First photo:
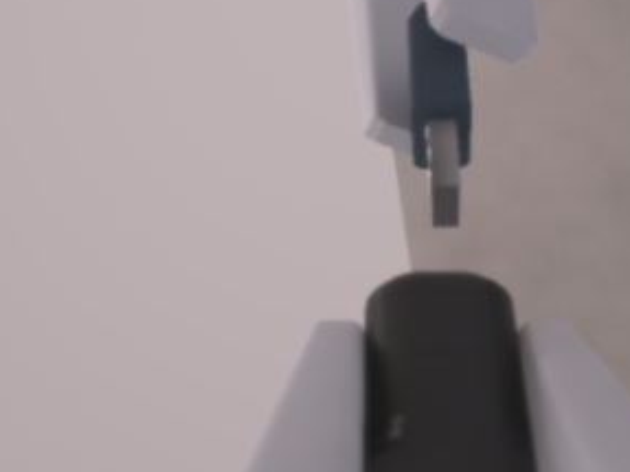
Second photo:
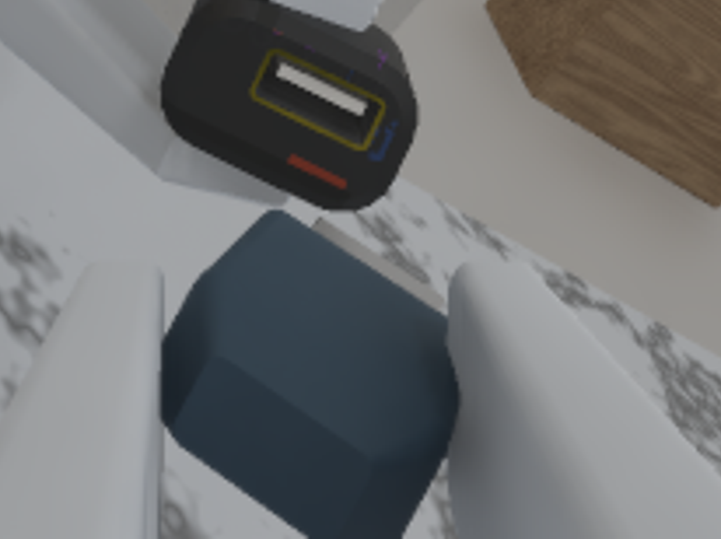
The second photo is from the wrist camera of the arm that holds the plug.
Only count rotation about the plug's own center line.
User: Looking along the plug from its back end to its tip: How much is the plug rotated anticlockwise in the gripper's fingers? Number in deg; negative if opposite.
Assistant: -29
